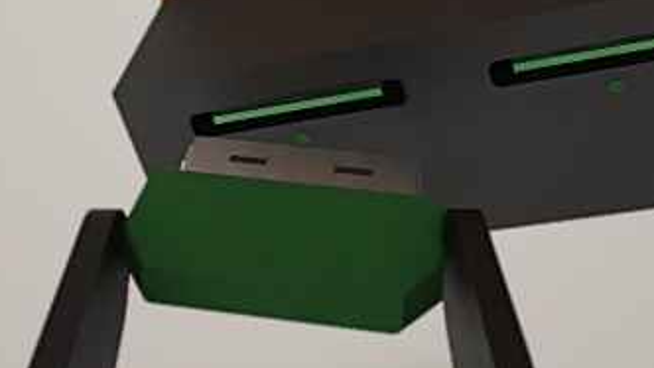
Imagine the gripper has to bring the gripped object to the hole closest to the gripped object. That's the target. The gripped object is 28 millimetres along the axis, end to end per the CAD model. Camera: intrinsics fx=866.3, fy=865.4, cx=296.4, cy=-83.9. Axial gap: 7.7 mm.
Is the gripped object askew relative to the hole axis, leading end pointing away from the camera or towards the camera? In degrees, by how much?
Away, 4°
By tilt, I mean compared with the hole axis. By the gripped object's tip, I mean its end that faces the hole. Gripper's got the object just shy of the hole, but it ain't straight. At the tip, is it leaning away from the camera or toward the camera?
Away
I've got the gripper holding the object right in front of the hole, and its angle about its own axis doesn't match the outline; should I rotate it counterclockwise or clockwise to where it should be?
Rotate it 16° counterclockwise.
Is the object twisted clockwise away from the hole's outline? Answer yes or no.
Yes
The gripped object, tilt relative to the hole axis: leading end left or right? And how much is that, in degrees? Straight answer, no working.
Right, 3°
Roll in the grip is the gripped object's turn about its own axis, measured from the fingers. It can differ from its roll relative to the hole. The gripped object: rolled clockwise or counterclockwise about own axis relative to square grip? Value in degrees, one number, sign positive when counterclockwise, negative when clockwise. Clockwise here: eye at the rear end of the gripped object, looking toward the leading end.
-1
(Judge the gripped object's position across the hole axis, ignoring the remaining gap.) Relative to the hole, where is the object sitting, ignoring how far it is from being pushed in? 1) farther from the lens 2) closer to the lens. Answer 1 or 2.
1
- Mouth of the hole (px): (295, 109)
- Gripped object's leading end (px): (305, 158)
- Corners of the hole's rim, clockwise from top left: (187, 115), (400, 77), (407, 103), (196, 139)
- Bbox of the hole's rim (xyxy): [187, 77, 407, 139]
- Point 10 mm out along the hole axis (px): (286, 151)
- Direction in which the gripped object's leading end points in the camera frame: [0.15, -0.31, 0.94]
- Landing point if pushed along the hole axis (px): (310, 126)
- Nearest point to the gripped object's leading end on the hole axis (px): (288, 140)
